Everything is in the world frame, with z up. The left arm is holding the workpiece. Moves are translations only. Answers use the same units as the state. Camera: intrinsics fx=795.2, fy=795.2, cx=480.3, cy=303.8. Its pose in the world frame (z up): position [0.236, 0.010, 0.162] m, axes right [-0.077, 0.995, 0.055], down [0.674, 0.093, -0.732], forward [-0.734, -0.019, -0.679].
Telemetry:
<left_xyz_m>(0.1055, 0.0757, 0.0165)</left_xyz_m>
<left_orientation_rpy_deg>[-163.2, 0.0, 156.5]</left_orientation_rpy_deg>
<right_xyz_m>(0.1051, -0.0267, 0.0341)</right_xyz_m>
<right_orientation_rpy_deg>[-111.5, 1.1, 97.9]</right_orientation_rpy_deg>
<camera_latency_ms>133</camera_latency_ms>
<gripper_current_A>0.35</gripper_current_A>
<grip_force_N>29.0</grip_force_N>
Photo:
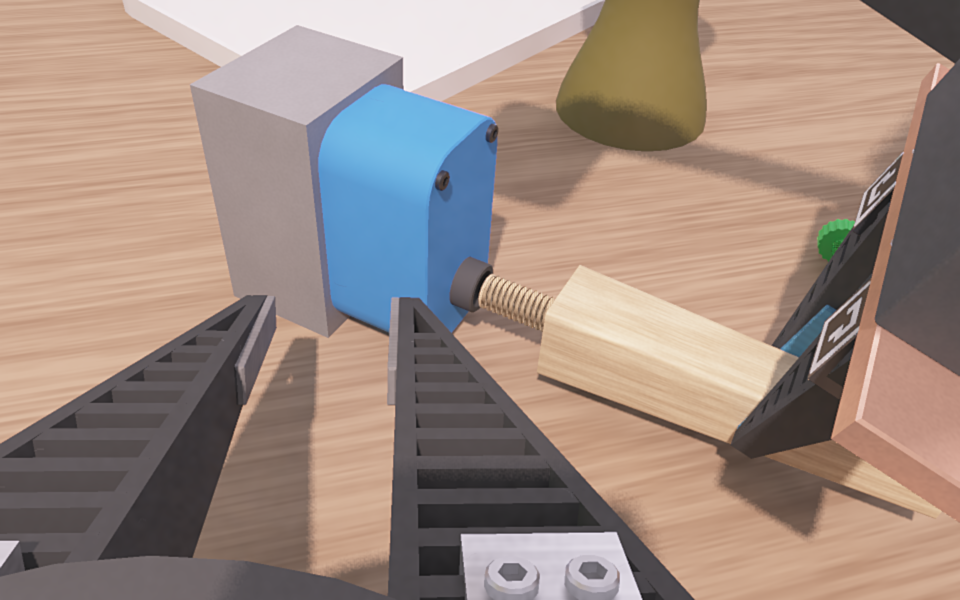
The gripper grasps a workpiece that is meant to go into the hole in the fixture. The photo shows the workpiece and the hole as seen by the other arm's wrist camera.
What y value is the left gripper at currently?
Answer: 0.0757

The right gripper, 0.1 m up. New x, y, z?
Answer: (0.1051, -0.0267, 0.1341)

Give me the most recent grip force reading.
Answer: 29.0 N

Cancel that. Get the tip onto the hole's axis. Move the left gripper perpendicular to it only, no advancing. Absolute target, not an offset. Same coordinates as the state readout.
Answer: (0.1055, 0.0757, 0.0164)
